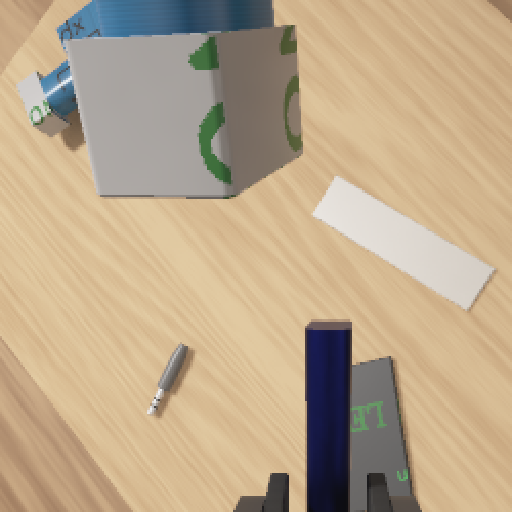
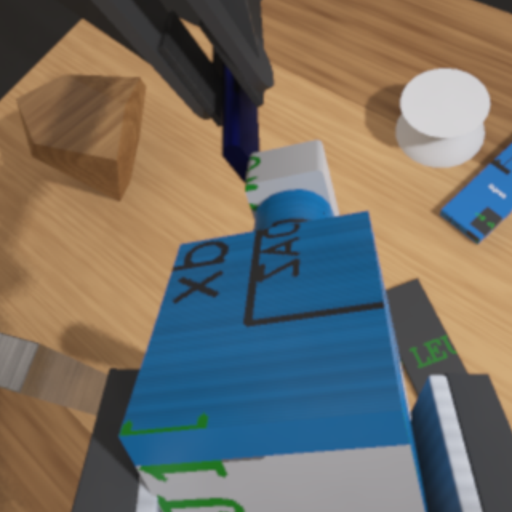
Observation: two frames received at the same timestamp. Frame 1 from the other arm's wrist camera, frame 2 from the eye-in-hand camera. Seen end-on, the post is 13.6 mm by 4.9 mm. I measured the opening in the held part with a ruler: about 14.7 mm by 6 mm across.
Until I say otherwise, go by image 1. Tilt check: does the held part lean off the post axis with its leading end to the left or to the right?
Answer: right
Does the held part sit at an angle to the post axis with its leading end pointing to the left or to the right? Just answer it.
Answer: right
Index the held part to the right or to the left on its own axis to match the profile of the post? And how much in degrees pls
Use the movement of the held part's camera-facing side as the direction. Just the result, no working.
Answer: right, 13 degrees
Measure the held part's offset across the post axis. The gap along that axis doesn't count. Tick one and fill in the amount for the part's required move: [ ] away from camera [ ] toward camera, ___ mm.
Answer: Toward camera, 1.6 mm
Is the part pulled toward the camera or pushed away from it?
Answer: pushed
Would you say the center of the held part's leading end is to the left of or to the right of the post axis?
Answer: left
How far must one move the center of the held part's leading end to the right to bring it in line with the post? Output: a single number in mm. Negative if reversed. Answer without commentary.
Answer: 12.6
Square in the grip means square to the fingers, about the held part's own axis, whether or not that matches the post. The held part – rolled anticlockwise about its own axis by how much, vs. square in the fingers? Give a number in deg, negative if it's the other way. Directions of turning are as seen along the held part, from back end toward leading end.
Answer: 17
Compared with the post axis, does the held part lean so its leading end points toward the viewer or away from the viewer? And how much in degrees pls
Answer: away, 16 degrees
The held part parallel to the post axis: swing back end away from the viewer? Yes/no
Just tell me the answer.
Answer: yes
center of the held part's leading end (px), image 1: [210, 173]
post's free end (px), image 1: [330, 324]
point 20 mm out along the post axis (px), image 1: [330, 123]
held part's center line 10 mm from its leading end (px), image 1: [195, 62]
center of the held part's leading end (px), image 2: [298, 195]
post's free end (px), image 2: [241, 165]
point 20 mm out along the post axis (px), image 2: [243, 233]
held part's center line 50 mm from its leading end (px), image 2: [292, 396]
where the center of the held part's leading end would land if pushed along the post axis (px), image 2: [292, 144]
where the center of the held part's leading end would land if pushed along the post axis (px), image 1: [216, 323]
